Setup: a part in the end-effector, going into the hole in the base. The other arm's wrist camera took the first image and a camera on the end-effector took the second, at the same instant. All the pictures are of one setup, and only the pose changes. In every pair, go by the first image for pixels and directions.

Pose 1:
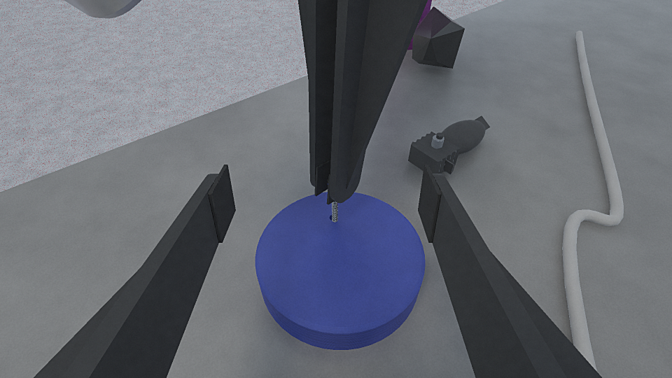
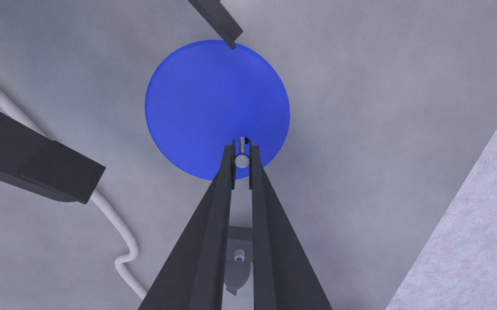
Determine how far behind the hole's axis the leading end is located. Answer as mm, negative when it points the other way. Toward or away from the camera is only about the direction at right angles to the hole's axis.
-2

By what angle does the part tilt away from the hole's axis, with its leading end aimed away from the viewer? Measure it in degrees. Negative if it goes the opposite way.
-2
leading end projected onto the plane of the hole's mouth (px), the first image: x=334, y=221
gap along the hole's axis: 1 mm

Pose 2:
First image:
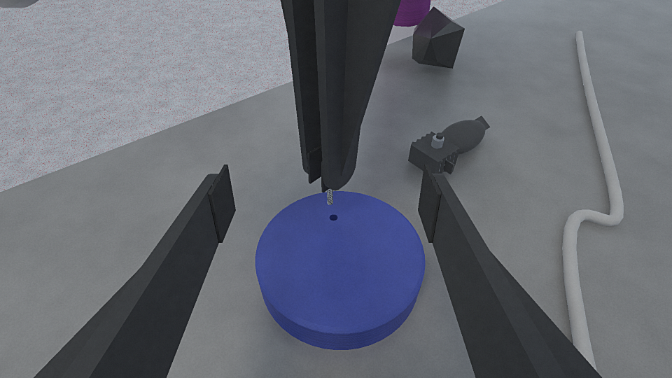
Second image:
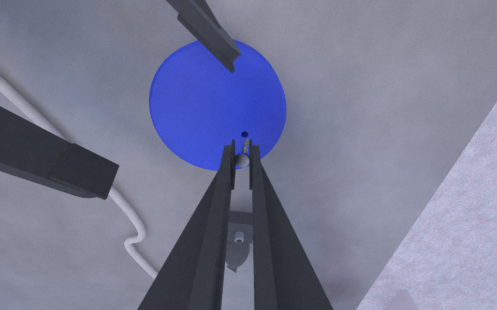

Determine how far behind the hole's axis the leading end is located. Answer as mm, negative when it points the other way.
1

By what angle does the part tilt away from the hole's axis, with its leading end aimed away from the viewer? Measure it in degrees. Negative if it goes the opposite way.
8
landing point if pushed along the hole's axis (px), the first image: x=330, y=216
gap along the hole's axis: 11 mm
